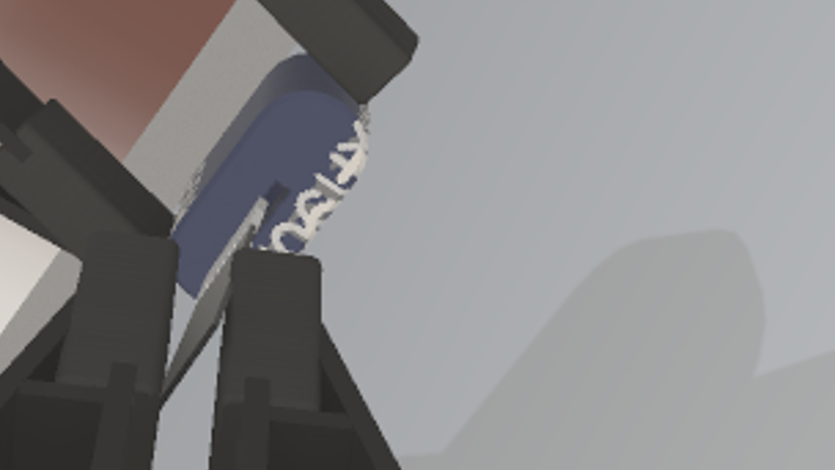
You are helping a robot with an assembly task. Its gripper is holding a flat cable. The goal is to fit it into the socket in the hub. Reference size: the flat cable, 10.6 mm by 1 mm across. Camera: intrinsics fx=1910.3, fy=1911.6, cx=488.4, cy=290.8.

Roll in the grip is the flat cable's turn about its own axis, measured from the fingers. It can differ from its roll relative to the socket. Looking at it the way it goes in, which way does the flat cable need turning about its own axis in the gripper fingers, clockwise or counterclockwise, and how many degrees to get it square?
26.0° counterclockwise
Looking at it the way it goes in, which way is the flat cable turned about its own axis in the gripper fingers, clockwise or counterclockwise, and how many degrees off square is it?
26.0° clockwise
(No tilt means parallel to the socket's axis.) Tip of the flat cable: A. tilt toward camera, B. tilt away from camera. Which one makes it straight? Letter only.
A
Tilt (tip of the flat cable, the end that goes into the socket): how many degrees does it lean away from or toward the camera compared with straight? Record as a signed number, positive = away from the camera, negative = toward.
5.6°
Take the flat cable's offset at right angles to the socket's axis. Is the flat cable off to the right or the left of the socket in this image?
The left
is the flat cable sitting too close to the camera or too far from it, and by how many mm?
too close to the camera, 6.3 mm
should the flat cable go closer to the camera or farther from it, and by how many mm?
farther from the camera, 6.3 mm
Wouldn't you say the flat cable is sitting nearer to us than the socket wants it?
Yes
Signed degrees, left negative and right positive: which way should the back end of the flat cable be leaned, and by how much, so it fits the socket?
+3.1°
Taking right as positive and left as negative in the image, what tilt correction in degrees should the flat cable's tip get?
-3.1°
